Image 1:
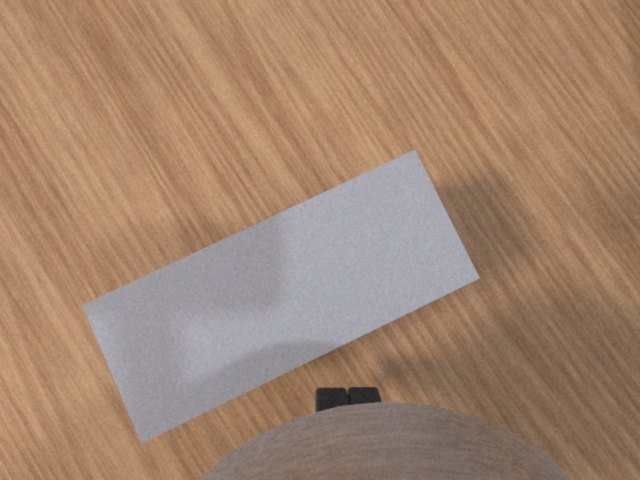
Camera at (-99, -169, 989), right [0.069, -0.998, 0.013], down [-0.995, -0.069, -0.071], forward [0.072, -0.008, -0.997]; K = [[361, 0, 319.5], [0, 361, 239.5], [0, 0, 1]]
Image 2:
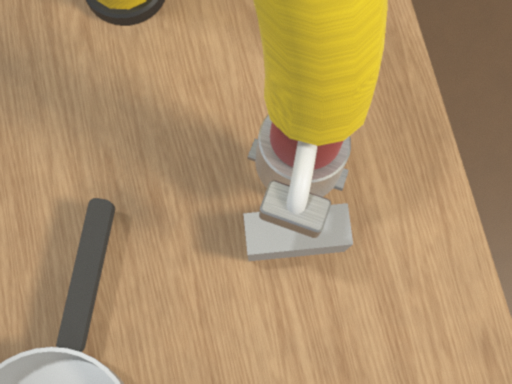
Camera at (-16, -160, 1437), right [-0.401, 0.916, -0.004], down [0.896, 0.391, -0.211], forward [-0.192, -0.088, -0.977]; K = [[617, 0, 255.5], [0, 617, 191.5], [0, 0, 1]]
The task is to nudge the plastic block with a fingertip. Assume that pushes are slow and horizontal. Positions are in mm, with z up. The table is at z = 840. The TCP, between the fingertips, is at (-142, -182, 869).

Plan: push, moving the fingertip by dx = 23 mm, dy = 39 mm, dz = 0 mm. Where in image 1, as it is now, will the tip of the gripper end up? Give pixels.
(232, 320)

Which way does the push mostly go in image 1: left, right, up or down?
left

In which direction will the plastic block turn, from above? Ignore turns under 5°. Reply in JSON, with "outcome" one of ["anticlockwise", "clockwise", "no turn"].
{"outcome": "clockwise"}

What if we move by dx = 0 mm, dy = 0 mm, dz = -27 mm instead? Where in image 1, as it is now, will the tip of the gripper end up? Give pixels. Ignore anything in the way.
(341, 376)
